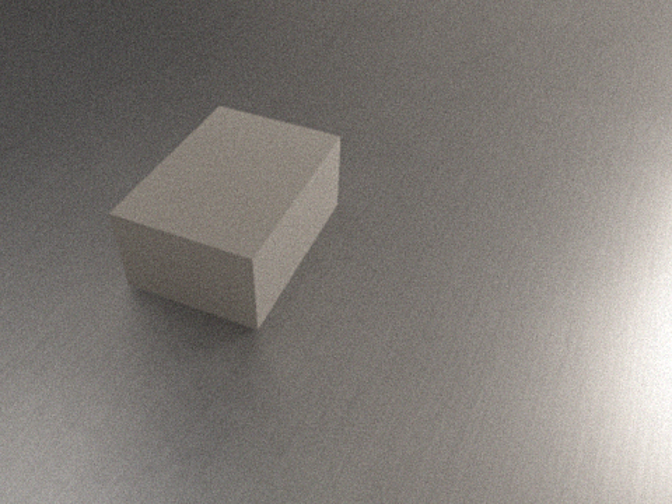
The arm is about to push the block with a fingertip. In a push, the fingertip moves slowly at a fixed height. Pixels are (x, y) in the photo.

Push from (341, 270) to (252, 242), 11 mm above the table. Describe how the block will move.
It slides, and turns clockwise by about 30° (seen from above).

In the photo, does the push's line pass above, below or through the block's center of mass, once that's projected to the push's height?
Below it

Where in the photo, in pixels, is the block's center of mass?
(237, 208)
